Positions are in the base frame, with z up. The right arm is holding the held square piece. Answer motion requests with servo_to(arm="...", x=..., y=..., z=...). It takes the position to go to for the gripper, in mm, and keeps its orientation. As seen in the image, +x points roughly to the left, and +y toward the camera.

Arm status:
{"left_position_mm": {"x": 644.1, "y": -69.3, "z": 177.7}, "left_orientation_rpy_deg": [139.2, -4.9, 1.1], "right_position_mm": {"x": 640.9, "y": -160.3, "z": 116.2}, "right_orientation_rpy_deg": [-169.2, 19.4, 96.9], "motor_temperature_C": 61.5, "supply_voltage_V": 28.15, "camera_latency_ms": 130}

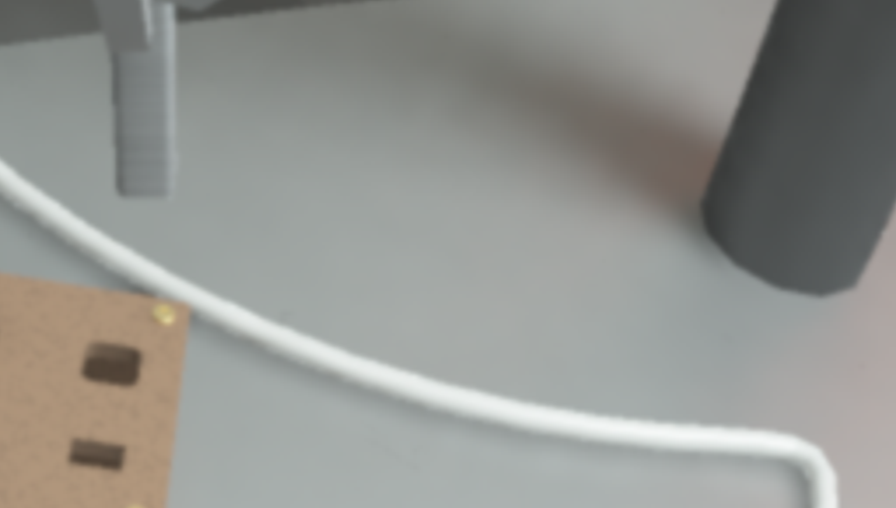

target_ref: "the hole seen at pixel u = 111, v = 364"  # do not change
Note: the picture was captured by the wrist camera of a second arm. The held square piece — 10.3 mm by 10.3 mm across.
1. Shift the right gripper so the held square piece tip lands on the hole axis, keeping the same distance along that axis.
servo_to(arm="right", x=642.1, y=-169.4, z=116.2)

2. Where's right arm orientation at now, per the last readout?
[-169.2, 19.4, 96.9]
